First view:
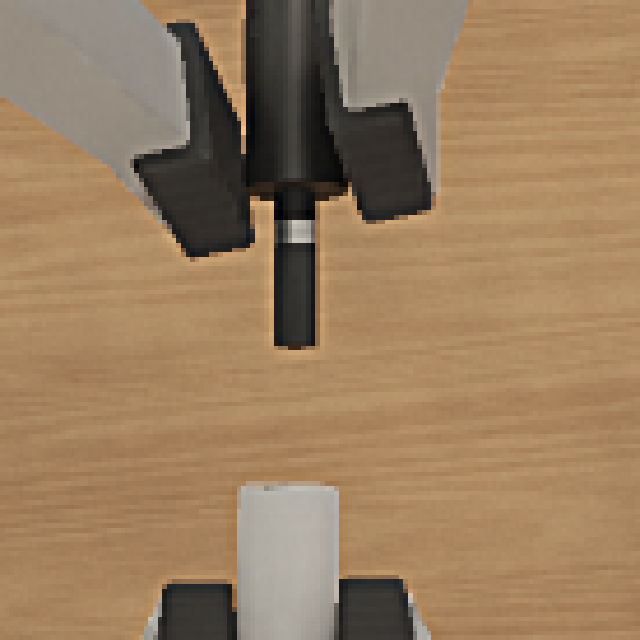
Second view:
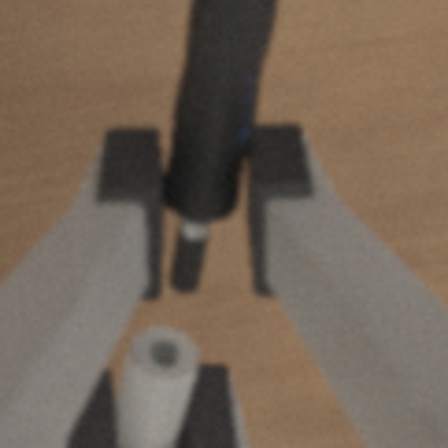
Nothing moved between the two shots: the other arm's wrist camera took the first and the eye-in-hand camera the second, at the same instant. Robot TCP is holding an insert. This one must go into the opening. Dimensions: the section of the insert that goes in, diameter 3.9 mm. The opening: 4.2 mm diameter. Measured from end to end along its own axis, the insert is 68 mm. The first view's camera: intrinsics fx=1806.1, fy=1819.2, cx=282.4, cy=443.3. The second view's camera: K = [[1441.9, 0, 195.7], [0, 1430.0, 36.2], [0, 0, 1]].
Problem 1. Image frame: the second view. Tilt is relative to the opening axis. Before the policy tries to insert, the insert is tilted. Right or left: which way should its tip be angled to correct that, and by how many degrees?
Left, 4 degrees
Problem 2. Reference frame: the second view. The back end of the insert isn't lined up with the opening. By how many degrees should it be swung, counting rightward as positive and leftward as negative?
+4°
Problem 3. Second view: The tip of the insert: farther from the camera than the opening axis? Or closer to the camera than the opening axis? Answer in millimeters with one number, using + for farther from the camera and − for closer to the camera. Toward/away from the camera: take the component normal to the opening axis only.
1.3
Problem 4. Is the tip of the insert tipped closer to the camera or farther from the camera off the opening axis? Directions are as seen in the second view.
closer
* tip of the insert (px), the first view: [296, 346]
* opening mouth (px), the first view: [288, 486]
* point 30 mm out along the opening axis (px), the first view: [293, 134]
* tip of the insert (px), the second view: [183, 283]
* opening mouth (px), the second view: [164, 353]
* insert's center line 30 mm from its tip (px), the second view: [221, 78]
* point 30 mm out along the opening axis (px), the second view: [209, 188]
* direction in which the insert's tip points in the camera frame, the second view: [-0.14, 0.83, 0.54]
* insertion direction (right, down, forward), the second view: [-0.18, 0.75, 0.64]
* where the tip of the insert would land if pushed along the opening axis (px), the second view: [167, 344]
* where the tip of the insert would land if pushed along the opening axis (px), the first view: [294, 485]
